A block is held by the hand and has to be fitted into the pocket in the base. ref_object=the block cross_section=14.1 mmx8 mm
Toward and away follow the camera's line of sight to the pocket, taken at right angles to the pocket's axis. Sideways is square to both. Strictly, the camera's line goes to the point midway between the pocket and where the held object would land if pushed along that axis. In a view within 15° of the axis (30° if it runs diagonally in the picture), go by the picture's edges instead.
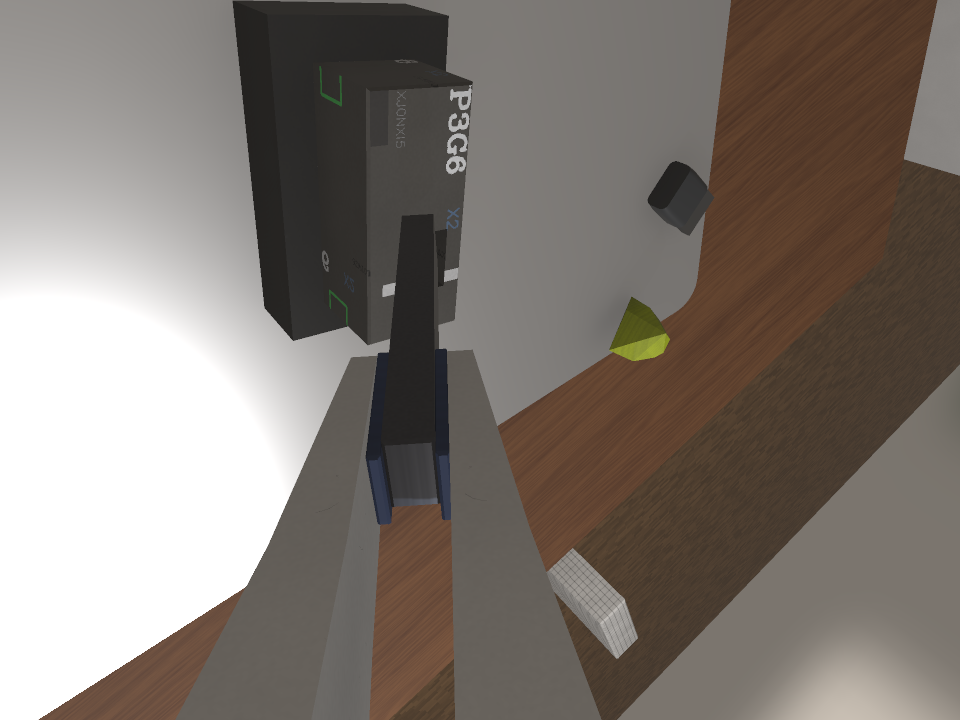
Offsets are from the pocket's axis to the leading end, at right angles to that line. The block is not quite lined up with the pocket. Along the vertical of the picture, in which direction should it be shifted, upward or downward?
Downward

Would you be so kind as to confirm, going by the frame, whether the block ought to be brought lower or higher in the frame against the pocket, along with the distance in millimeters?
Lower, 3.6 mm

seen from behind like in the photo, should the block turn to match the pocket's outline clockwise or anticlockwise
clockwise

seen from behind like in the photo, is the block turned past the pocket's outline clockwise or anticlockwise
anticlockwise

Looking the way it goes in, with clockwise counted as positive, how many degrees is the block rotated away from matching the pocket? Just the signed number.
-7

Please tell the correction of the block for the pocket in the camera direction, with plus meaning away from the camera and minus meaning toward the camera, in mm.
+15.1 mm

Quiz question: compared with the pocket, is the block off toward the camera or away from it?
Toward it

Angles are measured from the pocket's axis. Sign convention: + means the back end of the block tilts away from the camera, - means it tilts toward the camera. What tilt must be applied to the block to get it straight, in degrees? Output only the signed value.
+26

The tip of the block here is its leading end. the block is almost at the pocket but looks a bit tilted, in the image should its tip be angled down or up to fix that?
its tip should be angled down.

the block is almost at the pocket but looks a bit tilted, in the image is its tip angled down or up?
its tip is angled up.

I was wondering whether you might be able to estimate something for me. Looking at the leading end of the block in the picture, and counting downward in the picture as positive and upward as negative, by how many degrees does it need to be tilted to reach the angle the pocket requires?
+21°
